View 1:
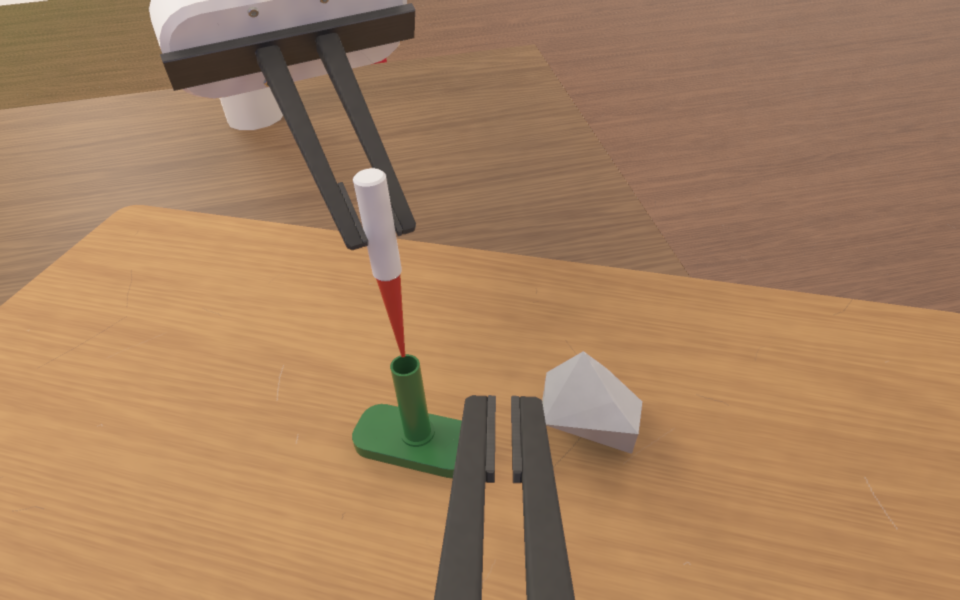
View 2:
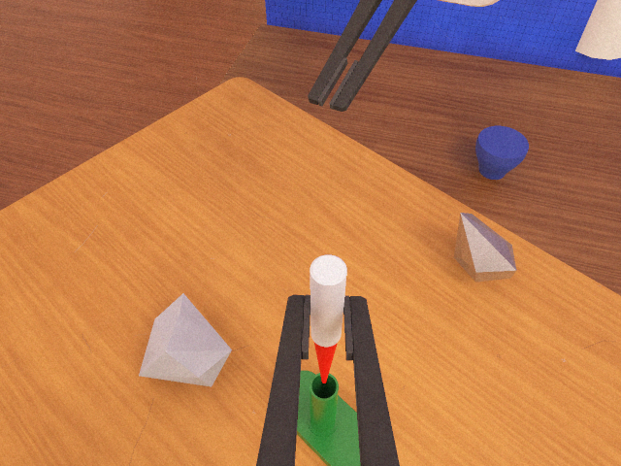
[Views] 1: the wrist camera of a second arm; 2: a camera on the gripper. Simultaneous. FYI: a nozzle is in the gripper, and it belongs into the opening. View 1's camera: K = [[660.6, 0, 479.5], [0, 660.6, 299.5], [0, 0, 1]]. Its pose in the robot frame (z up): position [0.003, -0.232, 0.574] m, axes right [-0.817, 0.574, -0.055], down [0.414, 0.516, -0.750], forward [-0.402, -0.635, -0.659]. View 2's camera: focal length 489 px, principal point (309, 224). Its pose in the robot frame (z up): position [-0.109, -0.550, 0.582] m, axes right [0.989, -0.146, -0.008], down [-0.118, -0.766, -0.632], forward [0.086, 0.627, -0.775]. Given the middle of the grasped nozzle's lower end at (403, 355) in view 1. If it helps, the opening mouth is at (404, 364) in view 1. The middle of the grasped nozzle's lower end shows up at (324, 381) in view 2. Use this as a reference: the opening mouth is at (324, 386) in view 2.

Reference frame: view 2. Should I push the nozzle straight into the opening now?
Yes. It's lined up and straight, so push it straight in.
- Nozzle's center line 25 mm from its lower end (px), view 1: (396, 319)
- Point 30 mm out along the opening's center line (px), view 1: (396, 322)
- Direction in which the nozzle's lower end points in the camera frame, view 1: [0.06, 0.75, 0.66]
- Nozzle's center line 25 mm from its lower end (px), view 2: (324, 361)
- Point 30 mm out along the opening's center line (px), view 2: (325, 363)
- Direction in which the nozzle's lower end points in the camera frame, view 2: [0.01, 0.63, 0.77]
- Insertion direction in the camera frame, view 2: [0.01, 0.63, 0.77]
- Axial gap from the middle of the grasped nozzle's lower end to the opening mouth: 7 mm
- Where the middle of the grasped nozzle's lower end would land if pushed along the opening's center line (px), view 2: (323, 386)
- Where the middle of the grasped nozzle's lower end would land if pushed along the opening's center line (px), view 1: (405, 364)
